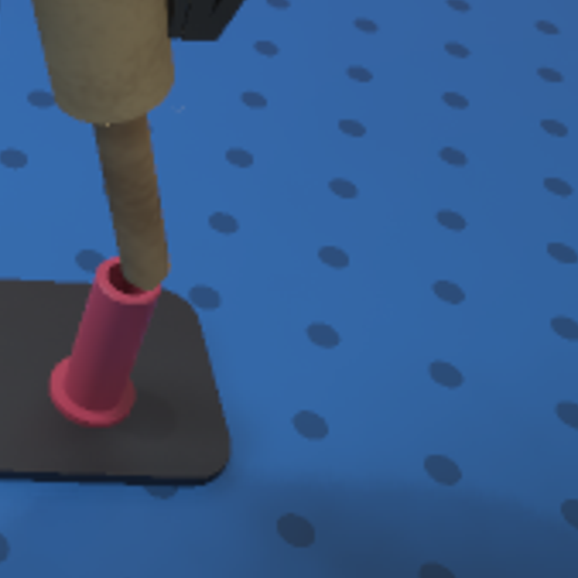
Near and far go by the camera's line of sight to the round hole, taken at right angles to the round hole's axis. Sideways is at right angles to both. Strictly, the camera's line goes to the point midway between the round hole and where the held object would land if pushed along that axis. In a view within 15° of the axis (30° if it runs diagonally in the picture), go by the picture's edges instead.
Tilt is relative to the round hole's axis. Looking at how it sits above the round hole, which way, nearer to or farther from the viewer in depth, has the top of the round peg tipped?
Toward the viewer
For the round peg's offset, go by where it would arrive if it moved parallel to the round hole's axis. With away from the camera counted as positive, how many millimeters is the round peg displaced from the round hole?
-9.6 mm
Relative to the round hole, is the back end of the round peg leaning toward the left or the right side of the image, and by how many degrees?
Toward the left side, 17.9 degrees
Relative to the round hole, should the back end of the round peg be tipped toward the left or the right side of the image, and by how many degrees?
Toward the right side, 17.9 degrees
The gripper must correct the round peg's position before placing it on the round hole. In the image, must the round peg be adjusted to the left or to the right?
To the left
